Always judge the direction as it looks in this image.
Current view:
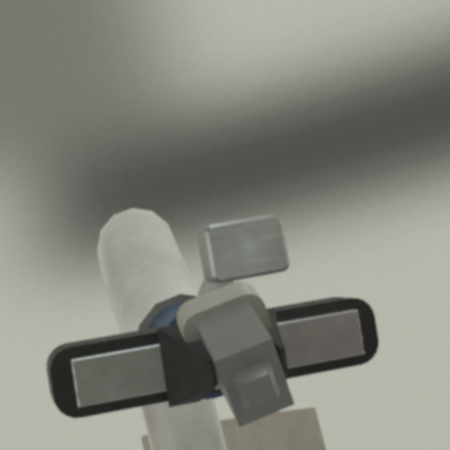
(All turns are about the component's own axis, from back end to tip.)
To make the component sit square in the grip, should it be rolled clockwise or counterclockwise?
Clockwise
